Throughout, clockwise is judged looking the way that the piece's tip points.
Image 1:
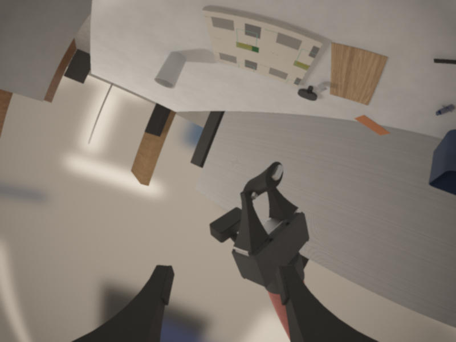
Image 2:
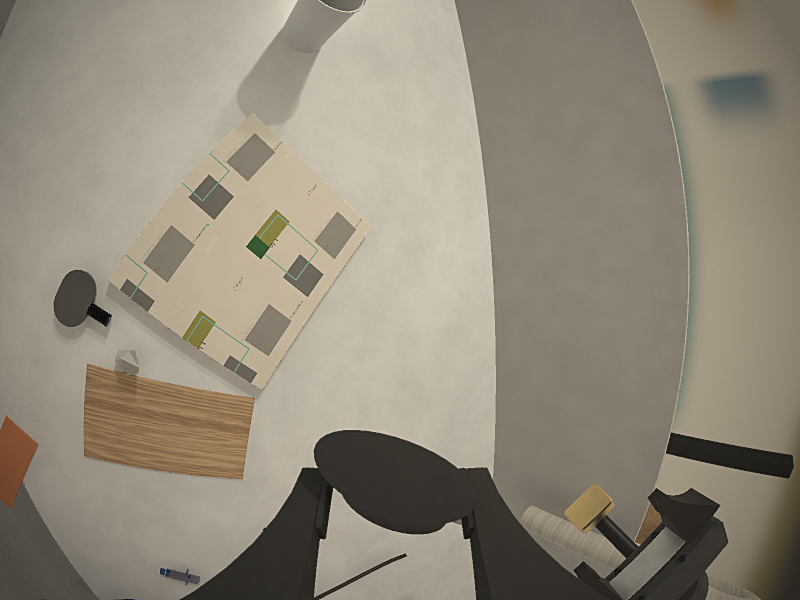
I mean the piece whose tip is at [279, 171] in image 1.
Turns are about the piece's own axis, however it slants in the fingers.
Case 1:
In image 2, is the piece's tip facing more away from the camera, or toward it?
away

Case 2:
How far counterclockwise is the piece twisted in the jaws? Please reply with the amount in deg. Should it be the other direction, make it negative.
-22.1

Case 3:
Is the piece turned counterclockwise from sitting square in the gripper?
no
